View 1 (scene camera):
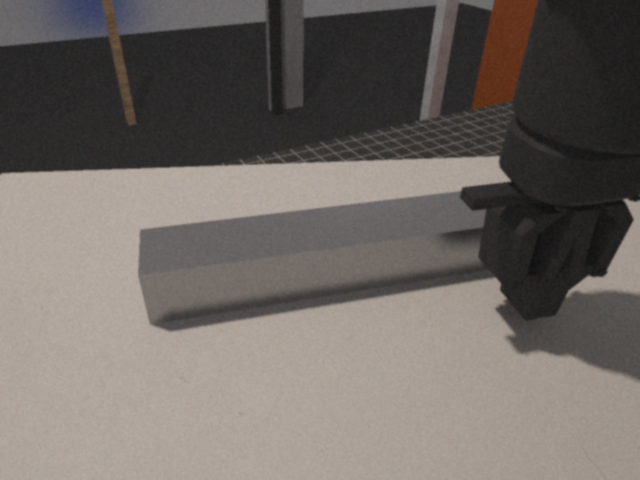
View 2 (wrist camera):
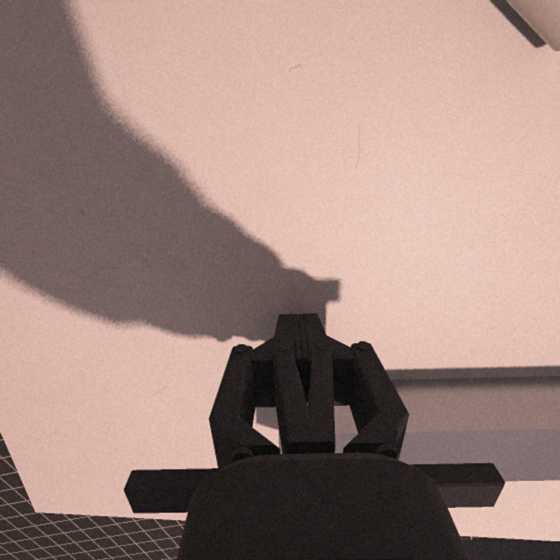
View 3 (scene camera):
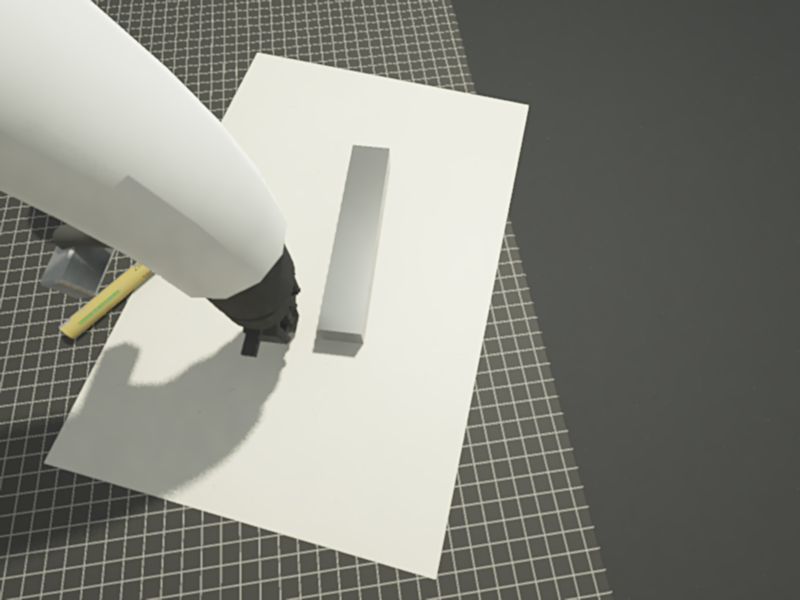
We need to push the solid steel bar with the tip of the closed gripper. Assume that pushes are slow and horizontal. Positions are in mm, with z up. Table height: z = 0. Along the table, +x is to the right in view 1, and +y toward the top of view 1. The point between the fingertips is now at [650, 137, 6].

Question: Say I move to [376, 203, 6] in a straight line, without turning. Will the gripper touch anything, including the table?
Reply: Yes
